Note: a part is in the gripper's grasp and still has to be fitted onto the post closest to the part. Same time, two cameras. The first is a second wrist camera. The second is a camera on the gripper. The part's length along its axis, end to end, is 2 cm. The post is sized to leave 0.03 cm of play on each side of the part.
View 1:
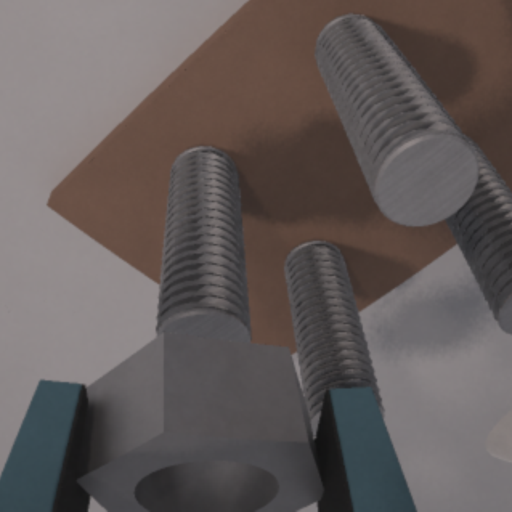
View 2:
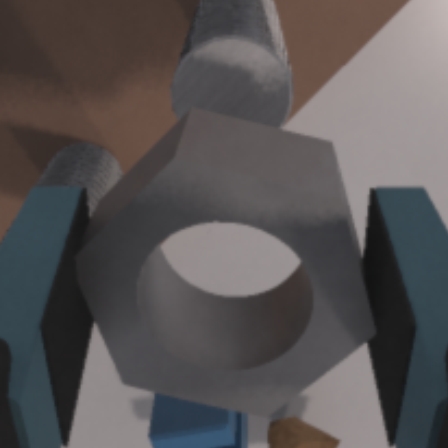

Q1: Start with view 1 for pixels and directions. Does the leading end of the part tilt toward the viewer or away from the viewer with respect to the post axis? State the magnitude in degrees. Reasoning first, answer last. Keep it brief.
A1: If it were straight, the part would be seen about 56° from end-on
It's seen about 55° from end-on
Its tail end leans 56 - 55 = 1° toward the viewer, so its leading end points away from the viewer
Answer: 1° away

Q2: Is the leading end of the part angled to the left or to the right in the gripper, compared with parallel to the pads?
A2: Left

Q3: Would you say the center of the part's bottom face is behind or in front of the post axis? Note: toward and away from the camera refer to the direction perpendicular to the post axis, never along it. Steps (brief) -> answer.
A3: View 1: leading end at [201, 402], post at [203, 344]
View 2: leading end at [233, 232], post at [232, 96]
Let g be the gap along the axis, d the offset away from view 1's camera, and s the offset to the right in view 1
s ≈ -0.5 mm
In view 1 it looks 11.6 mm out along the axis: 0.77 g + 0.64 d = 11.6
In view 2 it looks 21.8 mm out along the axis: 0.28 g - 0.96 d + 0.05 s = 21.8
Solving: g = 27.3 mm, d = -14.8 mm
Answer: In front

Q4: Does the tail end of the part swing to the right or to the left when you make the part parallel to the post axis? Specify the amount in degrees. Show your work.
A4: Leading end at [201, 402]
20 mm back along its center line: [206, 492]
If it were straight, that would be at [201, 493]
The difference has a component of 5.4 px to the right
At about 5.88 px/mm, that's 5.4 / 5.88 = 0.9 mm
Its tail end leans asin(0.9 / 20) = 3° that way, so its leading end points to the left
Answer: 3° left
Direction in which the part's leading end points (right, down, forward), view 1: [-0.07, -0.46, 0.89]
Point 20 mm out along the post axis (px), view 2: [230, 130]
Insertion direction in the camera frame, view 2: [0.02, -0.28, 0.96]
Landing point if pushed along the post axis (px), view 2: [234, 169]
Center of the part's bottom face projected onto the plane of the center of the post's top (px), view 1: [201, 302]

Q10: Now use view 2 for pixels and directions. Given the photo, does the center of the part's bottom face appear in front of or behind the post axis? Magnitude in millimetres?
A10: 14.8 mm behind

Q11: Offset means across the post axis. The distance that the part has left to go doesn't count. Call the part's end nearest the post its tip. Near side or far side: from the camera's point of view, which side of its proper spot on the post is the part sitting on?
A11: Far side
